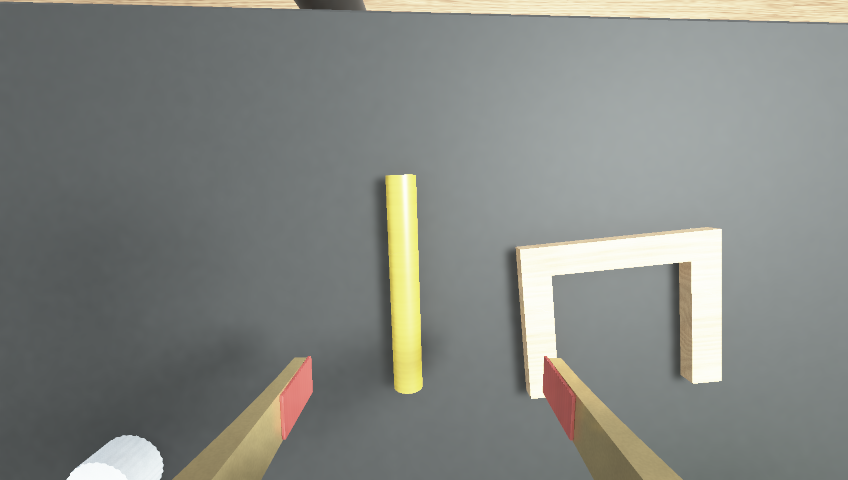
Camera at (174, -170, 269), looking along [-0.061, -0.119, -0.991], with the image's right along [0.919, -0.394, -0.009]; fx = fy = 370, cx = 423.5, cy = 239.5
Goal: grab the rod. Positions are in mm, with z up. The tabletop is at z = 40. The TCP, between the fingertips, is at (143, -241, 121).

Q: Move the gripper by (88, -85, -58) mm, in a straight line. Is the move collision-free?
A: Yes

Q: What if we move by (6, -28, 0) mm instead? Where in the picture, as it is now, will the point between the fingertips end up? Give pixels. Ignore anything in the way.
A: (465, 425)

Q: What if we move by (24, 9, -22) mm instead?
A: (466, 316)

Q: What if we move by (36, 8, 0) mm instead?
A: (499, 325)

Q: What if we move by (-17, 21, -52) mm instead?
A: (384, 306)

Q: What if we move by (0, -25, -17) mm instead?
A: (448, 403)

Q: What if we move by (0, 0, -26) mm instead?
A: (427, 348)

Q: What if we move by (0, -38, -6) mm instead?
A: (460, 440)

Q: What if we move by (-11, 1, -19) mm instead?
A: (405, 361)
